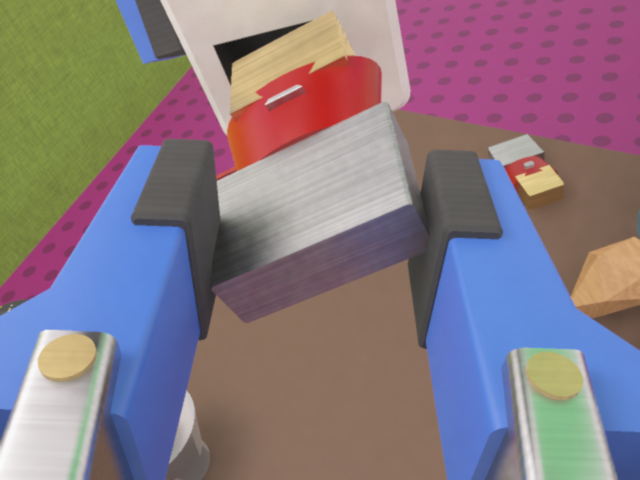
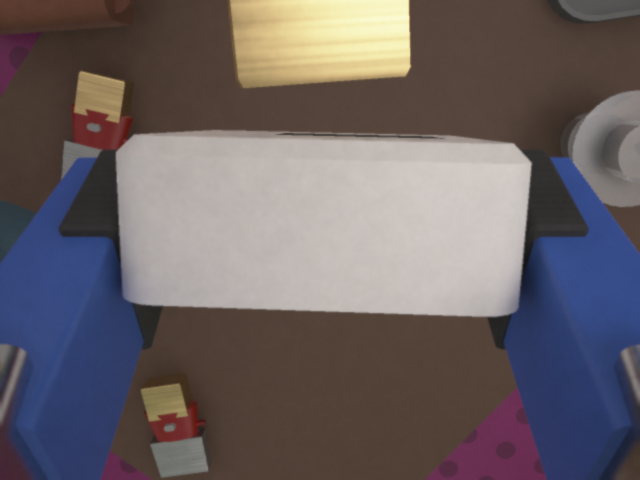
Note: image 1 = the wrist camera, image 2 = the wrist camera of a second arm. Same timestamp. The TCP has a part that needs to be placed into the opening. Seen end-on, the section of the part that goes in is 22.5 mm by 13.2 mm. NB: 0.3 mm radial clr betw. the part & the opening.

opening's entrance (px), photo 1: (274, 60)
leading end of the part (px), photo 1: (297, 62)
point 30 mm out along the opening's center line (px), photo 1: (268, 150)
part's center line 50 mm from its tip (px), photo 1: (316, 226)
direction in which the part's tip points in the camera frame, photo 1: [-0.09, -0.68, 0.73]
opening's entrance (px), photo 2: (358, 135)
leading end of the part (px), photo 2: (318, 82)
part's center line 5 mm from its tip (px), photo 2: (316, 44)
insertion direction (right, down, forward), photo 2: [-0.02, 0.98, 0.19]
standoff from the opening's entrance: 7.3 mm
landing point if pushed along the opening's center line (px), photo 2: (317, 135)
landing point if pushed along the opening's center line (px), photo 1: (297, 44)
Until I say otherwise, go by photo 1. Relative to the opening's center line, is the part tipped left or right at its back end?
right
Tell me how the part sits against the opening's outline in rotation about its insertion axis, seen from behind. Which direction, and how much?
Counterclockwise, 11.9 degrees
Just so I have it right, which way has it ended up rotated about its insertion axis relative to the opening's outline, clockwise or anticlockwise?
Anticlockwise
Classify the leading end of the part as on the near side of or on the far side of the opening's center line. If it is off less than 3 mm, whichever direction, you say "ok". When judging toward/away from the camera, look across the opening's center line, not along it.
near side
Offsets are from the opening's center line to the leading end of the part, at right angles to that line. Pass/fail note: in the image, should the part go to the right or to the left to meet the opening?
To the left
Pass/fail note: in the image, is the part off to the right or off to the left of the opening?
Off to the right
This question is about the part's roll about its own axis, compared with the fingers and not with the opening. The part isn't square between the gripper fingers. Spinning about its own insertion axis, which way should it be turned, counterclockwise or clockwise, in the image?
clockwise
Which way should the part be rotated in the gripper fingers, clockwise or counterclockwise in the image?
Clockwise
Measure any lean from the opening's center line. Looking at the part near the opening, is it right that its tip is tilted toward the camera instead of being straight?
No
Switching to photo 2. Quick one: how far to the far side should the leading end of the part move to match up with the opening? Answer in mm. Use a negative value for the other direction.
2.5
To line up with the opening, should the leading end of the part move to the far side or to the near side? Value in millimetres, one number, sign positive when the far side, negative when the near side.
2.5
